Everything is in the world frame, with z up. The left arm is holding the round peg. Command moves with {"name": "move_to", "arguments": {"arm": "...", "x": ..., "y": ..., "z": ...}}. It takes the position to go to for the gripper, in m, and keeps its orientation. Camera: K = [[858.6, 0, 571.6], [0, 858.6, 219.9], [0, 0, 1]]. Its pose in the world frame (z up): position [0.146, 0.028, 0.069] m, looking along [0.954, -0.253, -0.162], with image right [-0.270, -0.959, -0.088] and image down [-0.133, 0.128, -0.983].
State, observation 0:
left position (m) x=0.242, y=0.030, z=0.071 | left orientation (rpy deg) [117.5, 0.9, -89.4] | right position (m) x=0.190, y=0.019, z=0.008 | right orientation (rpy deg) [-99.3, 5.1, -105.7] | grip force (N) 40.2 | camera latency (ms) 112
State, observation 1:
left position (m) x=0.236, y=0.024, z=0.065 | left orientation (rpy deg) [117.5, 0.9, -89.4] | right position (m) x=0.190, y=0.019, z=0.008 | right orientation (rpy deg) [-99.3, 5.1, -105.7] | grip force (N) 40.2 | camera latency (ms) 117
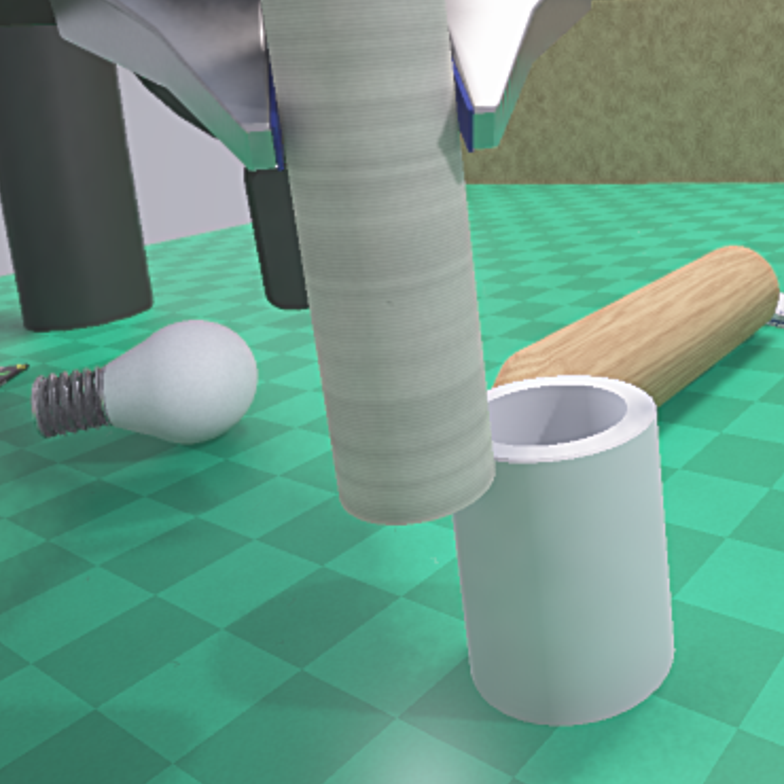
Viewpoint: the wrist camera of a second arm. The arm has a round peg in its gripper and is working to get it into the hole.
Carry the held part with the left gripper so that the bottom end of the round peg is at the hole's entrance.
{"name": "move_to", "arguments": {"arm": "left", "x": 0.256, "y": 0.003, "z": 0.062}}
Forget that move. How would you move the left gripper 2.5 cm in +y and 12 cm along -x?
{"name": "move_to", "arguments": {"arm": "left", "x": 0.116, "y": 0.049, "z": 0.065}}
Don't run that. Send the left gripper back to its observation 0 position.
{"name": "move_to", "arguments": {"arm": "left", "x": 0.242, "y": 0.030, "z": 0.071}}
